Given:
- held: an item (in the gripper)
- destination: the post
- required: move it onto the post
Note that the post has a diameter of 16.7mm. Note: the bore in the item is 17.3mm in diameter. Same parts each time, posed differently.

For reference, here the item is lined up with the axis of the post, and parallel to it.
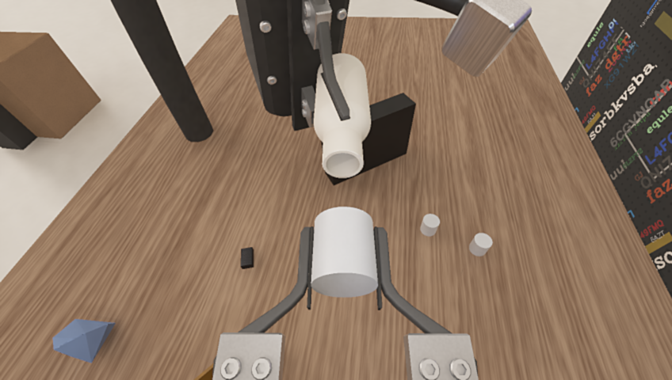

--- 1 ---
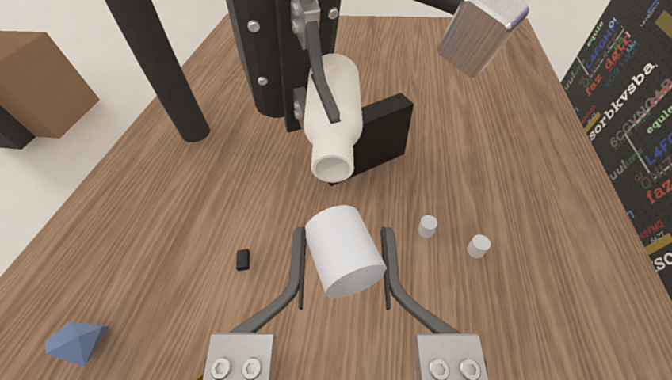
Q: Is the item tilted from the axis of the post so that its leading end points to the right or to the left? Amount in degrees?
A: Left, 21°

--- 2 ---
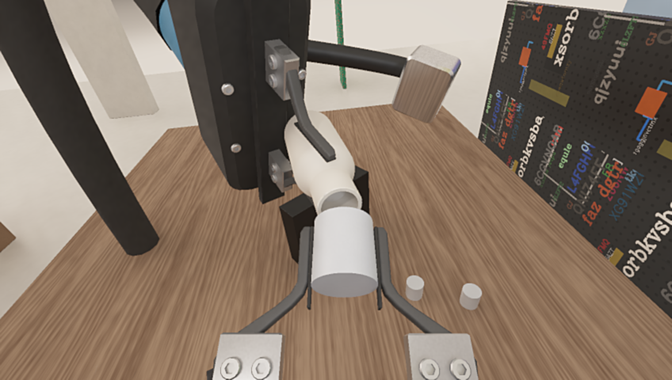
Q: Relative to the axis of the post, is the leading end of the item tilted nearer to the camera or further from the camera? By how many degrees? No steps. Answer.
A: Nearer, 13°
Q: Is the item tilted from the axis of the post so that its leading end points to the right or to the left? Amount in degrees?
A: Right, 18°

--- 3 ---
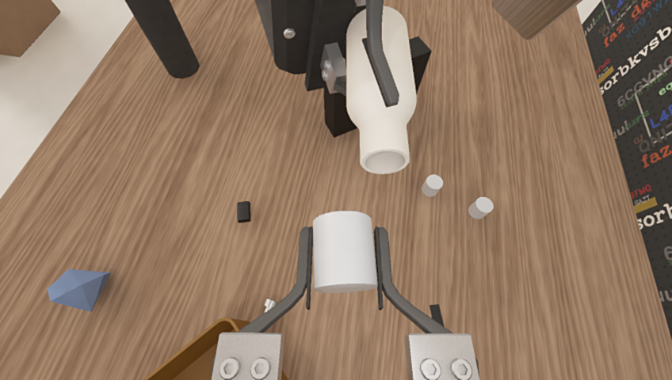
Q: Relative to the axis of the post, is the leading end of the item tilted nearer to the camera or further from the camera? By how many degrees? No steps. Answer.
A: Nearer, 1°
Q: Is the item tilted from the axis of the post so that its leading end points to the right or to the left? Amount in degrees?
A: Left, 4°

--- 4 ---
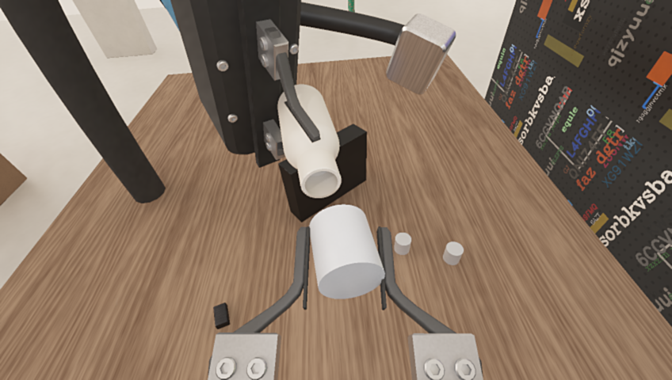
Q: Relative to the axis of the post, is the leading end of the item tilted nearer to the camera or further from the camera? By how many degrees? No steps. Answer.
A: 0°
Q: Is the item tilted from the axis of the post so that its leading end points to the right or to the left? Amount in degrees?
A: Right, 1°
